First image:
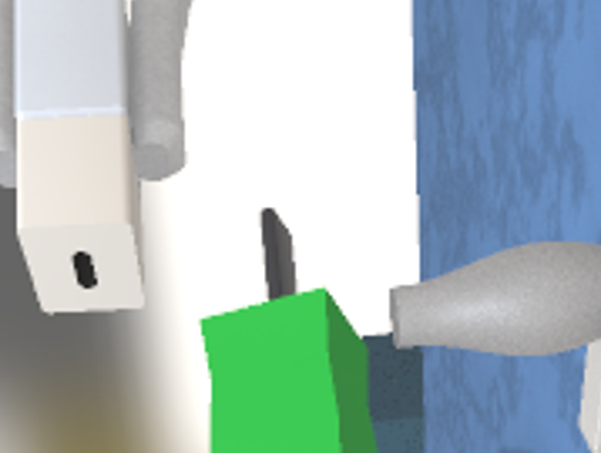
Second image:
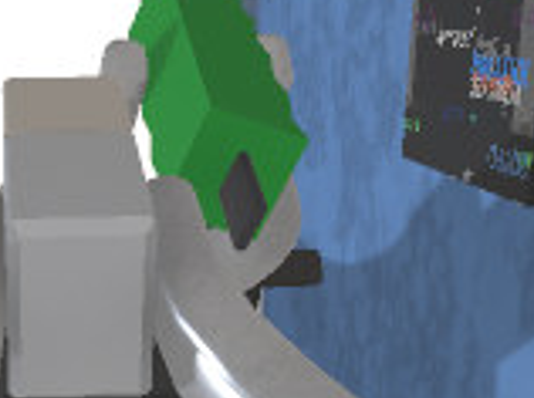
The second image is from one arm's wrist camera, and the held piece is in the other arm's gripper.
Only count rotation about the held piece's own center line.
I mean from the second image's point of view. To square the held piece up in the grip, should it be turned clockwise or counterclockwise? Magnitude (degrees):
counterclockwise, 20.8°
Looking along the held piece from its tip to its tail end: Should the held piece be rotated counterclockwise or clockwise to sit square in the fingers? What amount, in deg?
counterclockwise, 20.8°
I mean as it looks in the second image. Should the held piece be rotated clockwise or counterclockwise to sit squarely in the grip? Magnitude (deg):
counterclockwise, 20.8°
